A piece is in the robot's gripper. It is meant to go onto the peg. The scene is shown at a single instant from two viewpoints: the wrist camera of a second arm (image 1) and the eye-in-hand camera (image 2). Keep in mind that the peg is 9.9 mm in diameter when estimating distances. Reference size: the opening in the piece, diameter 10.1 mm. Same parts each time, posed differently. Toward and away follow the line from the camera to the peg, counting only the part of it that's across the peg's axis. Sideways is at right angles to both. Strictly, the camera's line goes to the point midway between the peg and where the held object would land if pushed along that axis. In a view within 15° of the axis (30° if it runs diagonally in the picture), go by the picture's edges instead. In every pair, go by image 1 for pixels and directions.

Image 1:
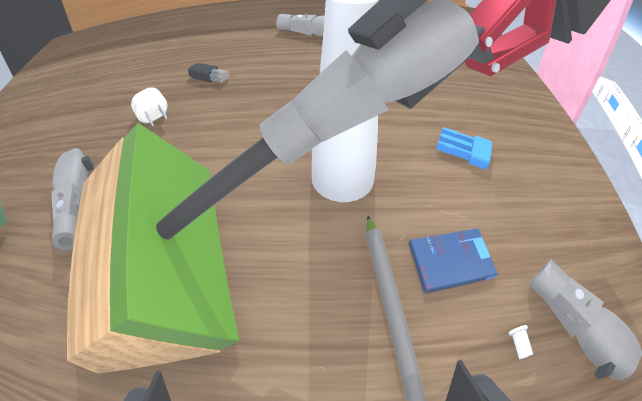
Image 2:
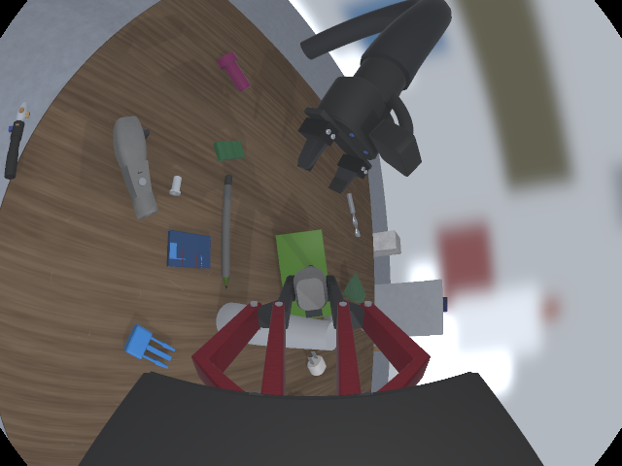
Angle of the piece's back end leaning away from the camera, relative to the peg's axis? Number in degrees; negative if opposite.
0
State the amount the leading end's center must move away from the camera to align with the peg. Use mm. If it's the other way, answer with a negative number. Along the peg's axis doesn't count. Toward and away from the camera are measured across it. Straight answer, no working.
0
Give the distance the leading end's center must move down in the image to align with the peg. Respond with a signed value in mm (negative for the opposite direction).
0

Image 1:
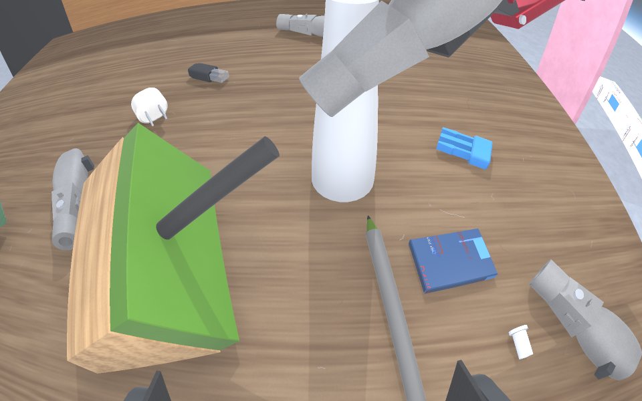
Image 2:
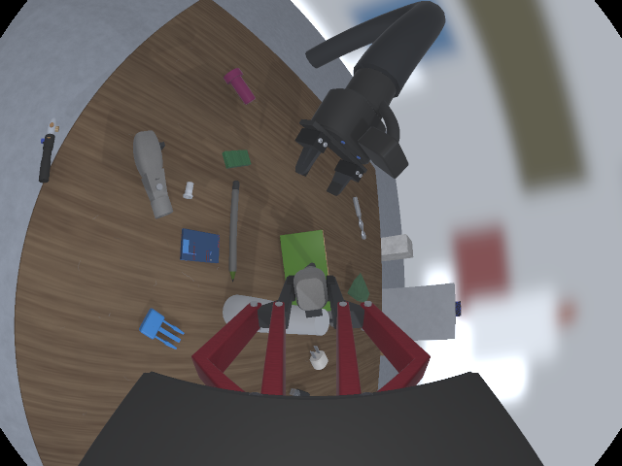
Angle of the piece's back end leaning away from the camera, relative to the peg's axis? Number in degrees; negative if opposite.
-1
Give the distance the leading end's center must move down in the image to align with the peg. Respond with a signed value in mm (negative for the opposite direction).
5

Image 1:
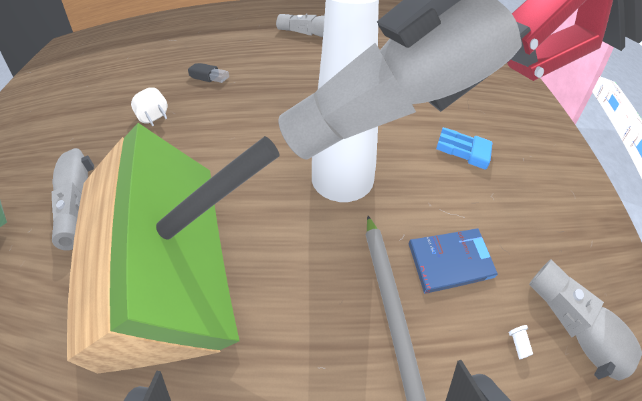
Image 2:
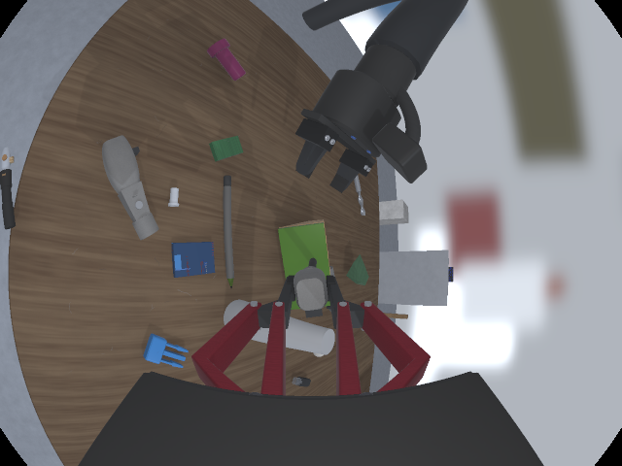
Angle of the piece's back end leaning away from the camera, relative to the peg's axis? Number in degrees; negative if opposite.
-9
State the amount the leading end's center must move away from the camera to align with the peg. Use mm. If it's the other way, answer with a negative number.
4
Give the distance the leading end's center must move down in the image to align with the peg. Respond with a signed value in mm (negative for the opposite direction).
-2
